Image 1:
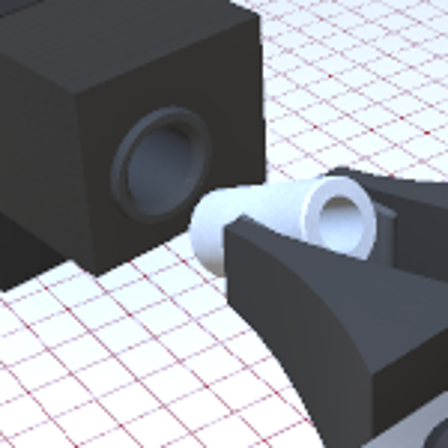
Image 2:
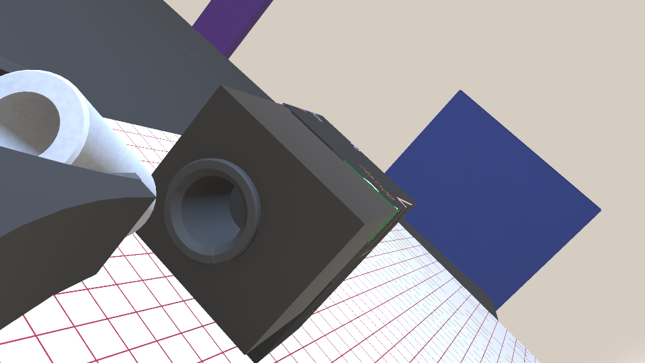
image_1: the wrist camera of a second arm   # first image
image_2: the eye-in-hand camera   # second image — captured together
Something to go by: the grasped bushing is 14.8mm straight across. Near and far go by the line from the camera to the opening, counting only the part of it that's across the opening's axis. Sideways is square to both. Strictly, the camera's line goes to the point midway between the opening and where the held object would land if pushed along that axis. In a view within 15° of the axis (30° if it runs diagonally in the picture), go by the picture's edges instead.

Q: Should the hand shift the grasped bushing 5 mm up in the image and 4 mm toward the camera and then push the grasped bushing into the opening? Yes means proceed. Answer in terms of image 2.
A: No. That move goes the wrong way. Tilt the grasped bushing's tail end 16.2 degrees down in the image and 22.5 degrees away from the camera, pivoting on its leading end. Shift the grasped bushing 5 mm down in the image and 4 mm toward the camera. Then push it straight in.
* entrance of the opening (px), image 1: [166, 168]
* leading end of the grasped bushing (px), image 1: [226, 233]
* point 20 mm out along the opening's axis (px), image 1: [239, 211]
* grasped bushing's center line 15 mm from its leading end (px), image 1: [281, 229]
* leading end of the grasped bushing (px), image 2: [111, 197]
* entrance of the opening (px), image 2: [208, 211]
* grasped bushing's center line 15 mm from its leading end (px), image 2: [73, 168]
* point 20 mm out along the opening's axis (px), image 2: [147, 220]
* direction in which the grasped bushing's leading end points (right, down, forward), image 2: [-0.04, 0.31, 0.95]
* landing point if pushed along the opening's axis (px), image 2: [189, 192]
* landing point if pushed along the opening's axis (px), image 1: [139, 181]
